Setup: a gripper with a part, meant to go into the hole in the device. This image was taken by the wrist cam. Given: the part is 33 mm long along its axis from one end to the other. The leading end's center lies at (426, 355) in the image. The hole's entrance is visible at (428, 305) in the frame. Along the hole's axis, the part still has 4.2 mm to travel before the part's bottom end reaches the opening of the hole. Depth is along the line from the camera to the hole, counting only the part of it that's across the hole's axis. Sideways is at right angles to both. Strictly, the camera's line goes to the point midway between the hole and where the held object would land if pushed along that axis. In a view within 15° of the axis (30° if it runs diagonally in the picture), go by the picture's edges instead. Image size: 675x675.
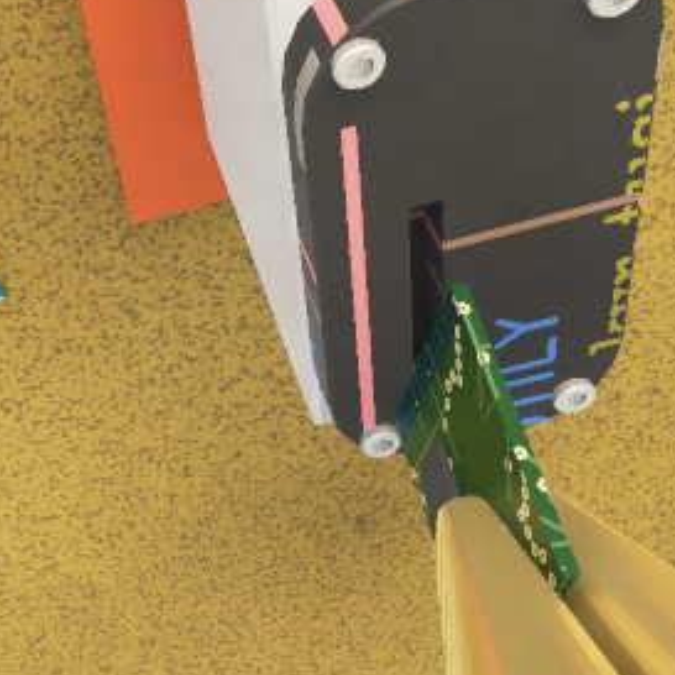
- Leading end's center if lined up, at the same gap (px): (440, 331)
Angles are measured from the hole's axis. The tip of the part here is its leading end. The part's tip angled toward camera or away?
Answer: toward
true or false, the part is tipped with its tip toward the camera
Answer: true
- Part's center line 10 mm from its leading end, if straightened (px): (456, 421)
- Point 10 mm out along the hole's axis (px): (458, 368)
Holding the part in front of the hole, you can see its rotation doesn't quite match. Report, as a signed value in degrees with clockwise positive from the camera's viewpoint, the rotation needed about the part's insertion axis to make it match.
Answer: -10 degrees
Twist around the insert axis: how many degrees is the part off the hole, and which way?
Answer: 10°, clockwise
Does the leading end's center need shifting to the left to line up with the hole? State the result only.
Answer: No
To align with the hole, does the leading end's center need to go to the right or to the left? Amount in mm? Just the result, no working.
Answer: 2 mm right
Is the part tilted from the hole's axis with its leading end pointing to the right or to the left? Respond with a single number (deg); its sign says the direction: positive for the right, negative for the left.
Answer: 4
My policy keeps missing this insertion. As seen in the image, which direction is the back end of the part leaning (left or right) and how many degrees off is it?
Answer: Left, 4 degrees
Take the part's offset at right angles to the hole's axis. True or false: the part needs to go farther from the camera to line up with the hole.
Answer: False
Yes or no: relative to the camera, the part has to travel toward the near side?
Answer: Yes
